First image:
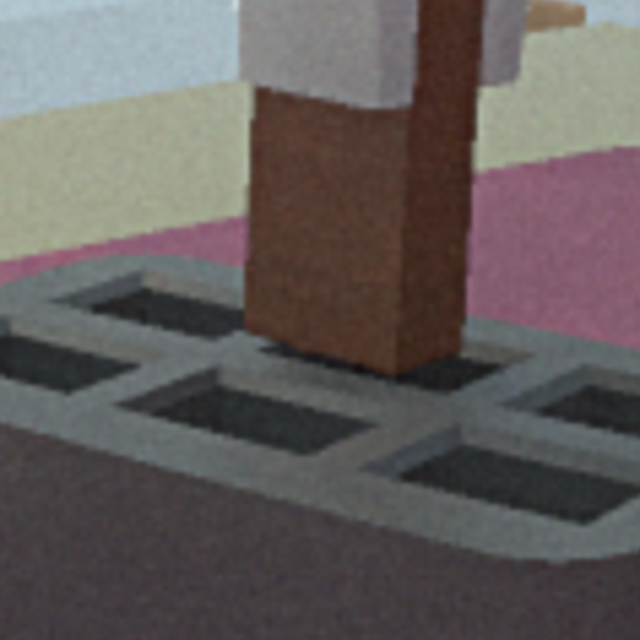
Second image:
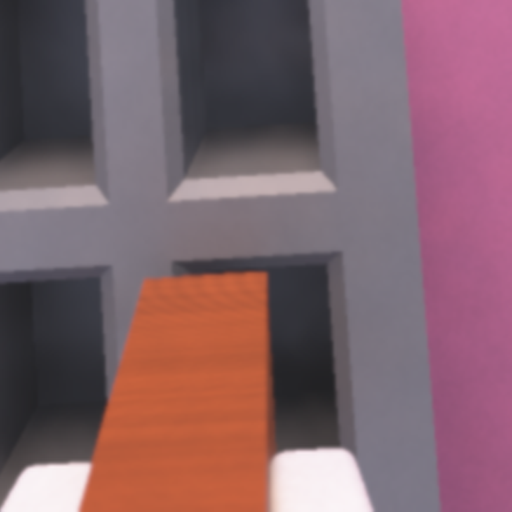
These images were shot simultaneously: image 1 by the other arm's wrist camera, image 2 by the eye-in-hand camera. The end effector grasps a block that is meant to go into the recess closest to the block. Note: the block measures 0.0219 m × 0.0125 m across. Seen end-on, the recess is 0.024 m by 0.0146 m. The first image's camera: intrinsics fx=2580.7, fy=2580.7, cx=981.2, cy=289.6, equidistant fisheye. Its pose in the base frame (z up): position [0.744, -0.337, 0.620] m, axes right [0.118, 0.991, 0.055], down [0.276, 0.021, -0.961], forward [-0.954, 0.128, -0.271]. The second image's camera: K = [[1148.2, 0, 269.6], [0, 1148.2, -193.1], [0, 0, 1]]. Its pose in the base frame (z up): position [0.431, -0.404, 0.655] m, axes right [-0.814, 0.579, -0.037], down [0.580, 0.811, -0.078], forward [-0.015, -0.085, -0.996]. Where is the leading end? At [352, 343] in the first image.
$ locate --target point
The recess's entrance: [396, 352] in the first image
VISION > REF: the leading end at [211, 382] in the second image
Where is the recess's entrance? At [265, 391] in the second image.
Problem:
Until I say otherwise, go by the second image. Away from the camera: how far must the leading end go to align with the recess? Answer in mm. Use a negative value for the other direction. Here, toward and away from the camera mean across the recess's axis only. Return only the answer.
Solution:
1

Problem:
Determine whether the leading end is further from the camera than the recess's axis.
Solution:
No

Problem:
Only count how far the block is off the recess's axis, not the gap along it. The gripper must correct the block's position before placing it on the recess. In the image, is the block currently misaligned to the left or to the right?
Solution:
To the left

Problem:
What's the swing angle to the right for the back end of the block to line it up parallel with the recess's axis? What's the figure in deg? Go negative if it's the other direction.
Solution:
-3

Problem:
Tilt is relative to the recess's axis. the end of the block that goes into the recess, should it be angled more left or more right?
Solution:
right

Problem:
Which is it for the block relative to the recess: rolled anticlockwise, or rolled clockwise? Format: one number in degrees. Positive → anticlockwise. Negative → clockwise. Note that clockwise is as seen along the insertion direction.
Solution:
-1

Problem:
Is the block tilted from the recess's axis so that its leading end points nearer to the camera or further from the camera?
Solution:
Nearer

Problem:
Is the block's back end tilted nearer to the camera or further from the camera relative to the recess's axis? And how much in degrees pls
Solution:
Further, 2°
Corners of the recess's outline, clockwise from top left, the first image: [273, 349], [352, 319], [519, 355], [443, 388]
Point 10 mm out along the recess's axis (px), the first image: [395, 267]
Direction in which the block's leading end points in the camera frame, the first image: [-0.11, 0.96, 0.25]
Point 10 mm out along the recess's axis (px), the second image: [261, 436]
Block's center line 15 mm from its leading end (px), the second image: [203, 459]
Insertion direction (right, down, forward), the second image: [0.04, 0.08, 1.00]
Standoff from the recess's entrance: 2 mm
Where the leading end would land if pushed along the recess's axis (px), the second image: [212, 374]
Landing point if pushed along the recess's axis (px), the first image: [352, 361]
